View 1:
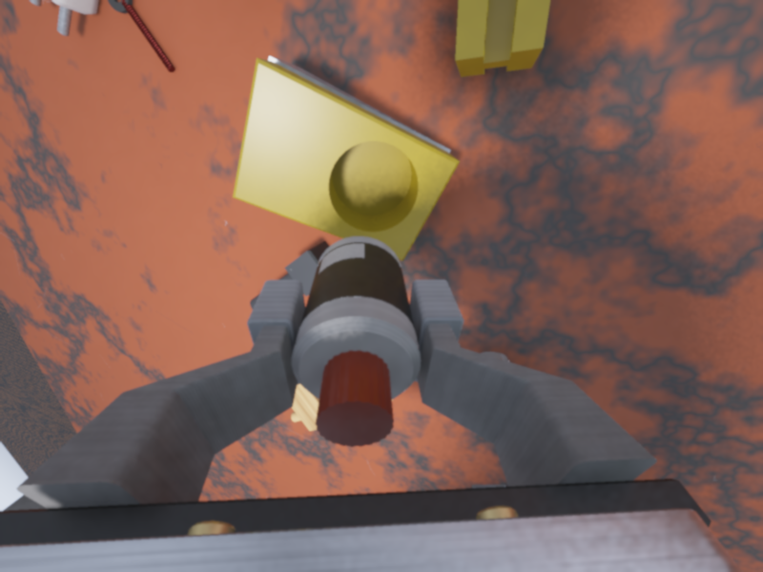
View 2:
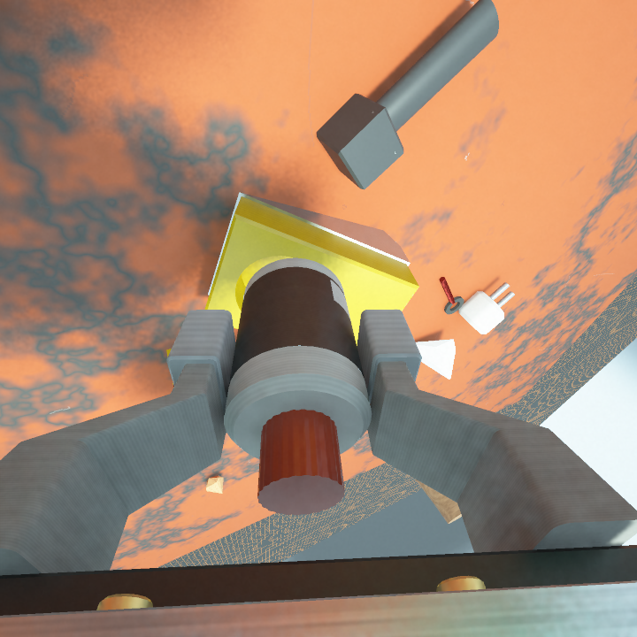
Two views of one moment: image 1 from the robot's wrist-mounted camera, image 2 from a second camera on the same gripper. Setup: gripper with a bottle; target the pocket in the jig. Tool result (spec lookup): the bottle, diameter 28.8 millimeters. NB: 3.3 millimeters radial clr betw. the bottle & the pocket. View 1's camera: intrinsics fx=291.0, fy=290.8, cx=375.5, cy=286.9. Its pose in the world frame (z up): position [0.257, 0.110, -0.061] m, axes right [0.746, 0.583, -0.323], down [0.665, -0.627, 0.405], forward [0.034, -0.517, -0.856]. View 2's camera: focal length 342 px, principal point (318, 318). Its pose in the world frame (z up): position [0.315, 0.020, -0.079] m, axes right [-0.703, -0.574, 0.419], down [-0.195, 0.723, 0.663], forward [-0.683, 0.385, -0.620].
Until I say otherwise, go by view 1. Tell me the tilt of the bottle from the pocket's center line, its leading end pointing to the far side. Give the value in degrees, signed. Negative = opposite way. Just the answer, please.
3
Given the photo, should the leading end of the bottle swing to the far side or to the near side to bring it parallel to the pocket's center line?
Near side
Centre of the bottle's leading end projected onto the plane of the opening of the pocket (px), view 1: (359, 234)
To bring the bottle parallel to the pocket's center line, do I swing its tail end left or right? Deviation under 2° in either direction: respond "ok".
ok
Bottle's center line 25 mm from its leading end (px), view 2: (296, 360)
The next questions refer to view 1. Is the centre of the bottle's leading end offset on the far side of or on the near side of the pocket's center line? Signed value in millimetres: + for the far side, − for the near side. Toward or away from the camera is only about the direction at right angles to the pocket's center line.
19
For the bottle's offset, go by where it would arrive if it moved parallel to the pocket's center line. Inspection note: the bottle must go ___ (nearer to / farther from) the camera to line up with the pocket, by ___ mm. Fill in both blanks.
Nearer to, 19 mm
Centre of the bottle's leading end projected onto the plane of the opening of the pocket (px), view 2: (294, 252)
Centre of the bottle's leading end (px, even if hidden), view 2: (294, 298)
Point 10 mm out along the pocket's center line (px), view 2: (279, 311)
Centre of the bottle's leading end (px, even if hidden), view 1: (359, 272)
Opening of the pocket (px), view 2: (280, 296)
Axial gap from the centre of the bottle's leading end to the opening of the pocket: 31 mm
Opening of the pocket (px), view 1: (373, 190)
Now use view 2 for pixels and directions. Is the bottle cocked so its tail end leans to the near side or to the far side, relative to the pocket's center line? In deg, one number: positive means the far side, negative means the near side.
2
